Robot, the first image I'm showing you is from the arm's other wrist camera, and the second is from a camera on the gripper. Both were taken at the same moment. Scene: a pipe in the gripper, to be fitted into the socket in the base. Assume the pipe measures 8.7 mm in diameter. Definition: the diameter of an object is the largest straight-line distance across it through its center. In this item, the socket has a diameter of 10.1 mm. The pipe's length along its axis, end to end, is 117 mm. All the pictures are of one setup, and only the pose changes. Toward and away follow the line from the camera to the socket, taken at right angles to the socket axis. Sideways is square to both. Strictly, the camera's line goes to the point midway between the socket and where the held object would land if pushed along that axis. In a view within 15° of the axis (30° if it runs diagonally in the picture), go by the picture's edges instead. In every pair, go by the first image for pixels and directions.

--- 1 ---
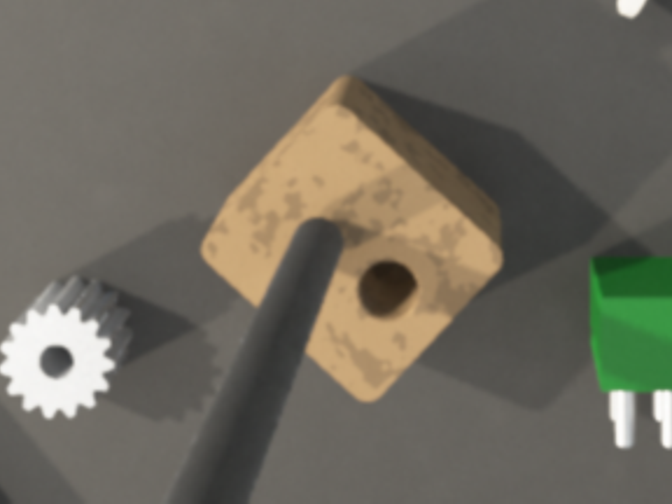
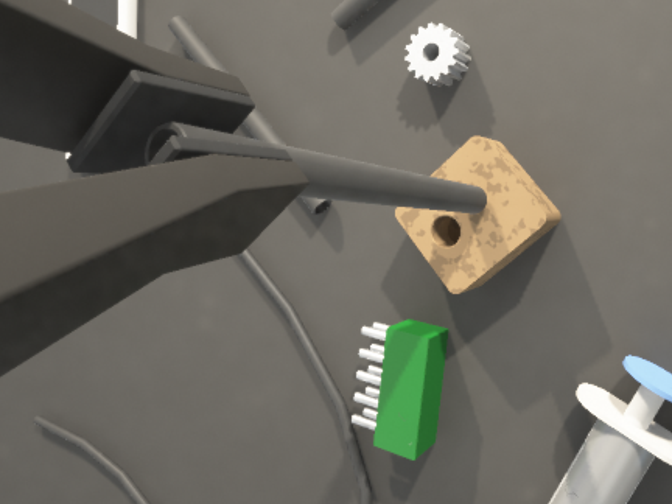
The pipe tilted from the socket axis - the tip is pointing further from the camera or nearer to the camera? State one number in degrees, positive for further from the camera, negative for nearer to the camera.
-1.7
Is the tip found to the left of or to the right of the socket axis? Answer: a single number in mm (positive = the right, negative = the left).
-13
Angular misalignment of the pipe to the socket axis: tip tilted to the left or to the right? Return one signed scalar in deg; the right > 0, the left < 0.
2.5
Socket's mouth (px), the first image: [388, 290]
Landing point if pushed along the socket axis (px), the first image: [320, 237]

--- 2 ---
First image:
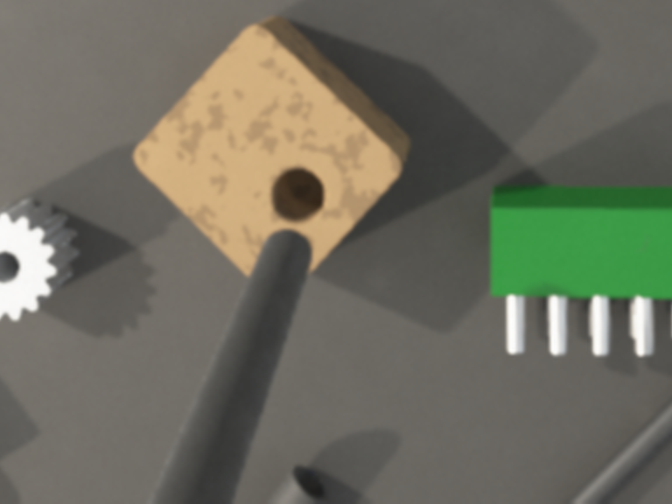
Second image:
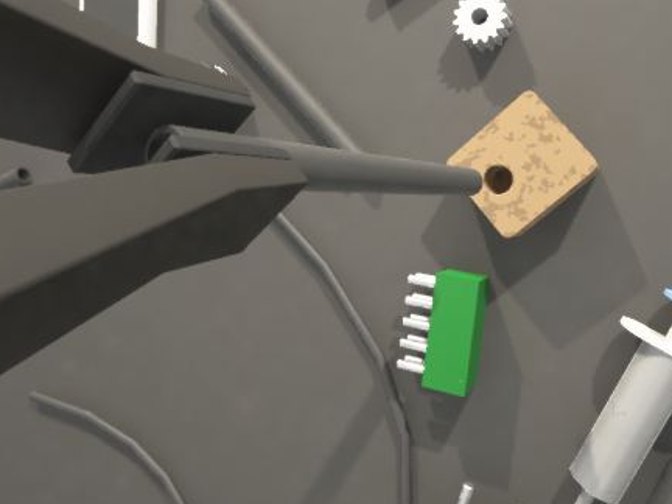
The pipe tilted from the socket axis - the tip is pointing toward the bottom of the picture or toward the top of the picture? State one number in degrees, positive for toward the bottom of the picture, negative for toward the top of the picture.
-6.3
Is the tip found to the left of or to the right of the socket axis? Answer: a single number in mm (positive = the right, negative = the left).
3
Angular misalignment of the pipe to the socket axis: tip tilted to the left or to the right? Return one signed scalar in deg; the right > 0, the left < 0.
-2.1
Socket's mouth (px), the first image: [298, 195]
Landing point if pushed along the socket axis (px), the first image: [312, 215]

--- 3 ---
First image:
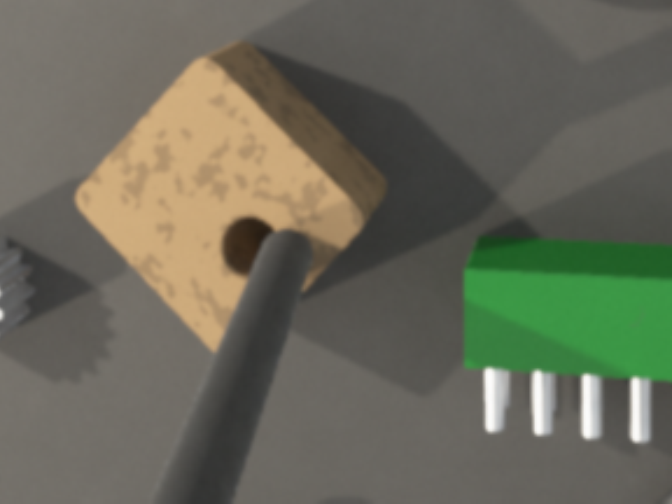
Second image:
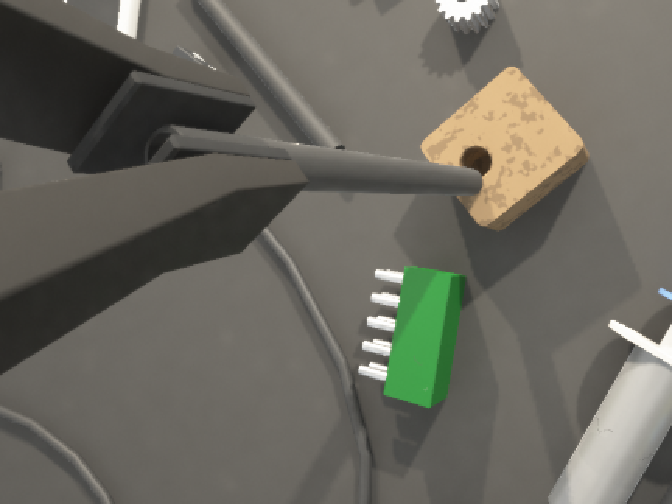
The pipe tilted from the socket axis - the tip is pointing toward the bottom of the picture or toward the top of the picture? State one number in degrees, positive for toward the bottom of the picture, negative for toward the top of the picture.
-4.0
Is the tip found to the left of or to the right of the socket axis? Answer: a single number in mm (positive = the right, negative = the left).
6
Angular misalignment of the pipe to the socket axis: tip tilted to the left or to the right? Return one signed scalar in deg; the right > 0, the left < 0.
-7.6
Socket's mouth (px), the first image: [251, 248]
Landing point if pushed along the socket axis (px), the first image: [288, 252]

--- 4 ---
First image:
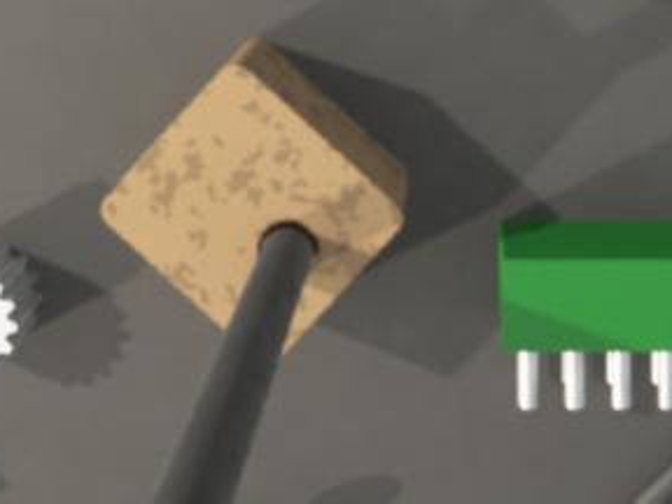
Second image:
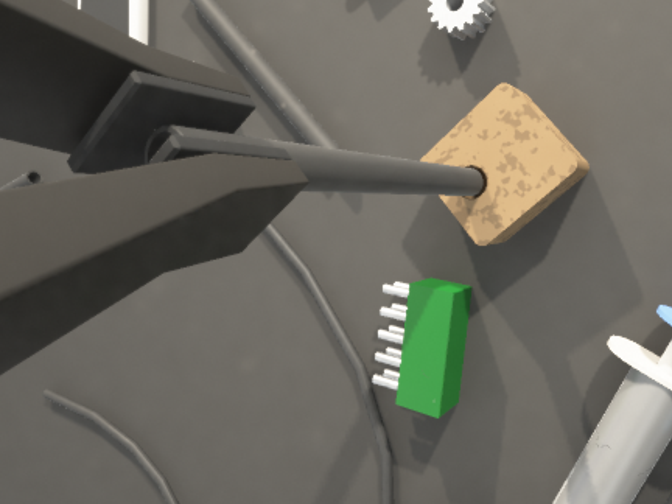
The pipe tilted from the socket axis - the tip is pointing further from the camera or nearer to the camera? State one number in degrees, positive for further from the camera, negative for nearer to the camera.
0.0
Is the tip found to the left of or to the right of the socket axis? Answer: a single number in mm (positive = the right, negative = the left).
0
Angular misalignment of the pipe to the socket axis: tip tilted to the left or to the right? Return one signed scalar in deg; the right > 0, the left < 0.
0.0
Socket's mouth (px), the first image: [288, 251]
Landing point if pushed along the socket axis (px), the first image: [288, 251]

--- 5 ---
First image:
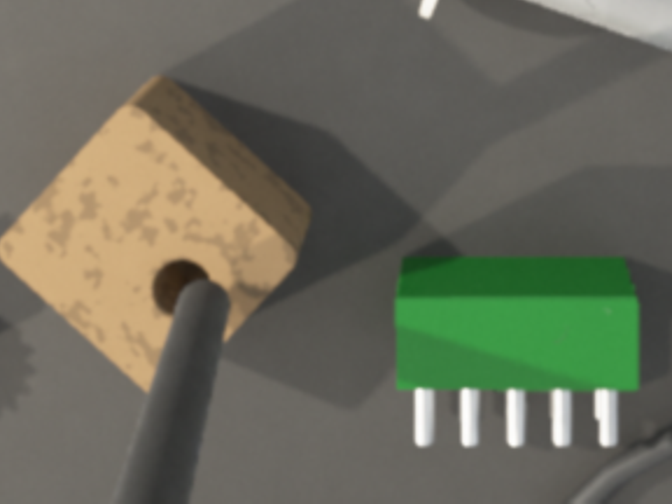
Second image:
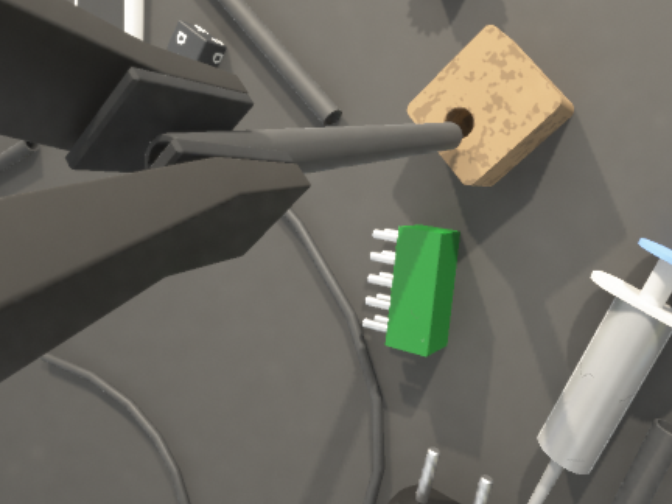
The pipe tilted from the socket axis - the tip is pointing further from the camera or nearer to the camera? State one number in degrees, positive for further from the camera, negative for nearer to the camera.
7.2
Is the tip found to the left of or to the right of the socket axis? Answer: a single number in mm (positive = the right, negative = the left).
4
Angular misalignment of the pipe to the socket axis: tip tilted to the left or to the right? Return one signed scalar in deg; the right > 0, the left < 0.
-4.4
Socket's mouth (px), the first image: [183, 289]
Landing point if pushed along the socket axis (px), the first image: [209, 296]

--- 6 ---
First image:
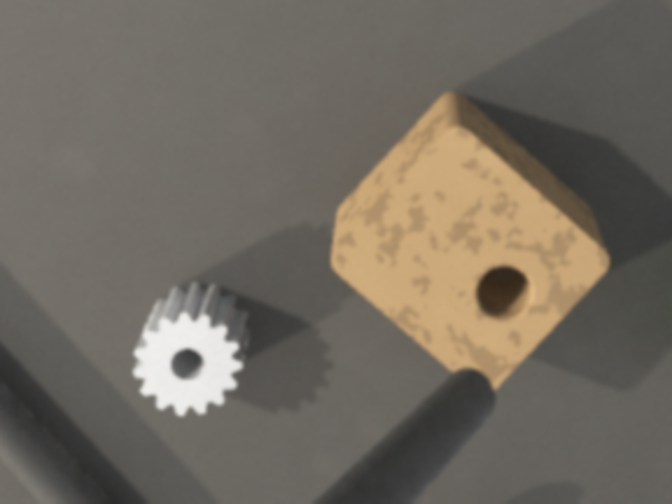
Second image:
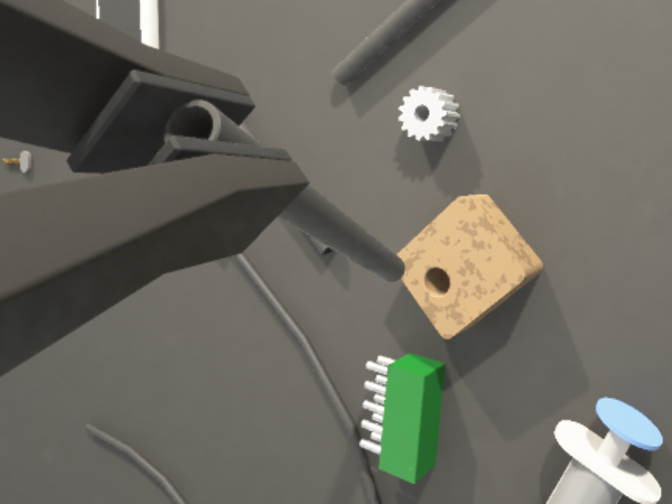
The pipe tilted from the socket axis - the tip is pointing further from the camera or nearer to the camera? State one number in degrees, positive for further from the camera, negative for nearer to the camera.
17.7
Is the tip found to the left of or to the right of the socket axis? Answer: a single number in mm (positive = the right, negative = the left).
-8
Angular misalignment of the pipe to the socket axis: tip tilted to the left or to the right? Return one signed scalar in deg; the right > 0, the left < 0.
18.3
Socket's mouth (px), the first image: [504, 293]
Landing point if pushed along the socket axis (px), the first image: [462, 315]
